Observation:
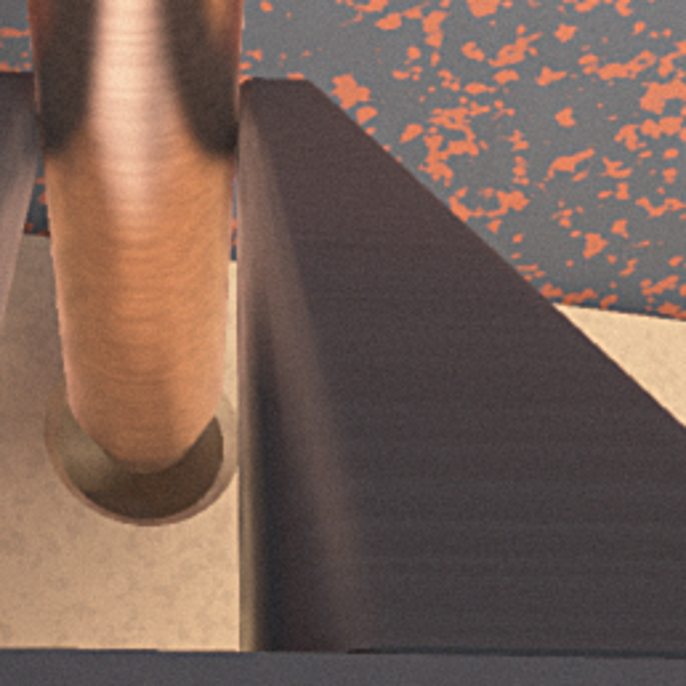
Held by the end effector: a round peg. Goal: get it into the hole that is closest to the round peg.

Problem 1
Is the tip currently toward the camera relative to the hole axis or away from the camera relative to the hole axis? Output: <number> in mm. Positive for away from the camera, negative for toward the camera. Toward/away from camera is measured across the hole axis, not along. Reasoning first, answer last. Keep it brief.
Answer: Tip at (146, 424), hole at (143, 431)
Gap along the axis ≈ 2.5 mm
Pushed straight in, it lands at (142, 436)
Its miss has a component of 5.8 px toward the camera
Scale that way ≈ 7.8 px/mm
Offset = 5.8 / 7.8 = 0.7 mm
Final answer: -0.7
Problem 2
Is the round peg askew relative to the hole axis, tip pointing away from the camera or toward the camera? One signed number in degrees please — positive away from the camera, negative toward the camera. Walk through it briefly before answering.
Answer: Tip at (146, 424)
50 mm back along its center line: (139, 152)
If it were straight, that would be at (238, 115)
The difference has a component of 56.3 px toward the camera
At about 7.96 px/mm, that's 56.3 / 7.96 = 7.1 mm
Its back end leans asin(7.1 / 50) = 8° that way, so its tip points away from the camera
Final answer: 8
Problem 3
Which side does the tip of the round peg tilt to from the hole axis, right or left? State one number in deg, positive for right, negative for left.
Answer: 9
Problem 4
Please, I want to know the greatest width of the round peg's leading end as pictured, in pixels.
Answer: 101 px
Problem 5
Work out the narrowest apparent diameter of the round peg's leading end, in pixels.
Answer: 94 px
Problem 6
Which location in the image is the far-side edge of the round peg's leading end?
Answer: (158, 378)
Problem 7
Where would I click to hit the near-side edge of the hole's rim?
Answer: (120, 507)
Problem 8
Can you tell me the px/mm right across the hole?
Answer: 8.7
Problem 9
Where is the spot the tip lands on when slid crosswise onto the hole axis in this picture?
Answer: (147, 418)
